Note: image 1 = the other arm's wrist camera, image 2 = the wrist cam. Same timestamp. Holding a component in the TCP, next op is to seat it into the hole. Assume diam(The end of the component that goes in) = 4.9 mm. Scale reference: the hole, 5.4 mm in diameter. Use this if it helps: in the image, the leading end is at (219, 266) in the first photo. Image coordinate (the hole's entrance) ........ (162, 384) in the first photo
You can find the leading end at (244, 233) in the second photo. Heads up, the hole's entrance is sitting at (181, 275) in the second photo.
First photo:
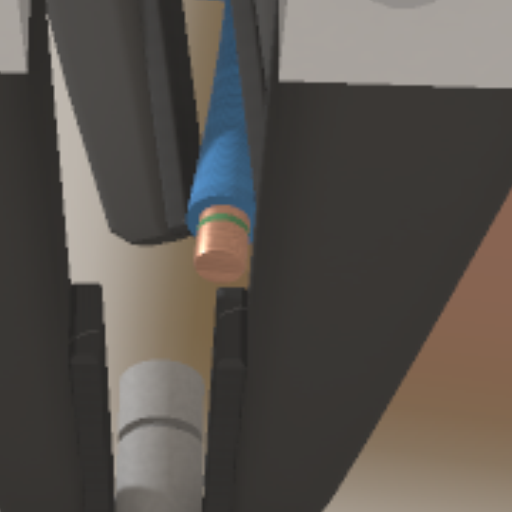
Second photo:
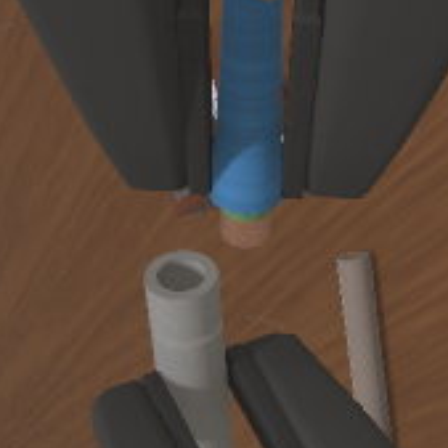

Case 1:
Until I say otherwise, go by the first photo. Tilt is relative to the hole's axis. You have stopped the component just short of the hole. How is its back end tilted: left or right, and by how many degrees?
Right, 5°

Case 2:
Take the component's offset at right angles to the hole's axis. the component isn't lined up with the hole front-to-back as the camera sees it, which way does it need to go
back, away from the camera

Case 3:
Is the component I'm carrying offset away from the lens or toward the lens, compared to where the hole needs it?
It's offset toward the lens.

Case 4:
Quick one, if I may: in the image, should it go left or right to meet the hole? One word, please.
left

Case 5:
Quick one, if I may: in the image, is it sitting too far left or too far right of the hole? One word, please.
right

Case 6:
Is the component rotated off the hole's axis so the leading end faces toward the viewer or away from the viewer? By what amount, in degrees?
1 degree toward

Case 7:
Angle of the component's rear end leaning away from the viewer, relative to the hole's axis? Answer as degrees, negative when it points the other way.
1

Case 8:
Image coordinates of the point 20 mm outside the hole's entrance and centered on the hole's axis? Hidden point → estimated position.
(166, 210)

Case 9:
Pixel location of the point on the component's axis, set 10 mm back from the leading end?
(230, 180)

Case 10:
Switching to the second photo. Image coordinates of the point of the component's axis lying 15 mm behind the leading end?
(249, 105)

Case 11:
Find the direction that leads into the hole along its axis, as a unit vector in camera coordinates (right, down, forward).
[0.05, 0.67, 0.74]

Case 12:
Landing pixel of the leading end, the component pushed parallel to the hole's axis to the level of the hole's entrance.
(248, 296)

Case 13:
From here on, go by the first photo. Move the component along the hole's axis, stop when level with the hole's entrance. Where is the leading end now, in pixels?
(218, 345)

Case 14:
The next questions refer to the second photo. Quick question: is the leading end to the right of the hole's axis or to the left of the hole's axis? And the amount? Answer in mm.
7.1 mm right

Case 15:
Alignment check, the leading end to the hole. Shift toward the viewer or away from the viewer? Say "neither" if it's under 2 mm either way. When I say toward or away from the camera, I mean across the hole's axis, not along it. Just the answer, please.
Away

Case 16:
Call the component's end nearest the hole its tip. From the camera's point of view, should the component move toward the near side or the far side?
Toward the far side.
